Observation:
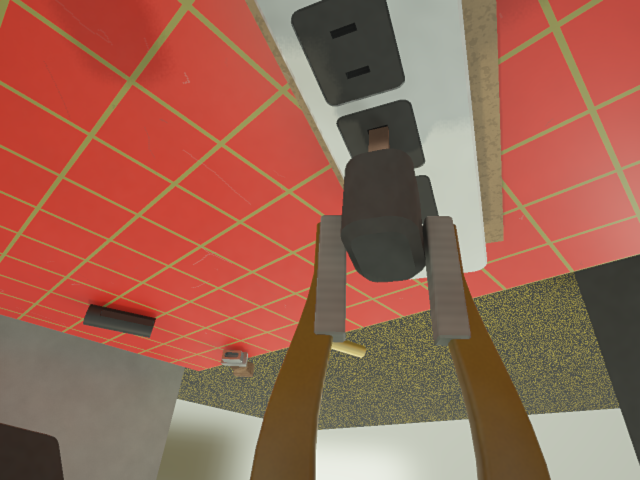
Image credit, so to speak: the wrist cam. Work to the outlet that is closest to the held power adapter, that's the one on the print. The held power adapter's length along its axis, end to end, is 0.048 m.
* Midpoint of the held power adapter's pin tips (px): [382, 144]
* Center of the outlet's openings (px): [382, 143]
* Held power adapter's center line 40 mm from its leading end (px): [384, 236]
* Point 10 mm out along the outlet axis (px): [383, 164]
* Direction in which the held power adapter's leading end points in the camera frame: [0.08, -0.80, 0.59]

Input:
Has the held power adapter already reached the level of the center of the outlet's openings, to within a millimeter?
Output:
Yes
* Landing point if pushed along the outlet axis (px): [382, 143]

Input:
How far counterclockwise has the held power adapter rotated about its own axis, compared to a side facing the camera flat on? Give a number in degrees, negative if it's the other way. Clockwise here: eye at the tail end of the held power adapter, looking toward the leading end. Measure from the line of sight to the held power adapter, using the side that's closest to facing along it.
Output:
11

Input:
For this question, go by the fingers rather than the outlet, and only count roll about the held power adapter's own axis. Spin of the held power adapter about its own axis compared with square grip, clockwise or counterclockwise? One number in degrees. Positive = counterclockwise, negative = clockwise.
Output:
16

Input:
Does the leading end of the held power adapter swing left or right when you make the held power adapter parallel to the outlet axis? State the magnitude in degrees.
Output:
Left, 1°

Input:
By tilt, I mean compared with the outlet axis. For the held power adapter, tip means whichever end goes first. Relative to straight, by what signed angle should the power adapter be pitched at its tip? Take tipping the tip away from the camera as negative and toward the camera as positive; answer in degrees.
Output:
+3°

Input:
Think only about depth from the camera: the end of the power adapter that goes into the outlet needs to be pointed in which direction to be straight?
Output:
Toward the camera
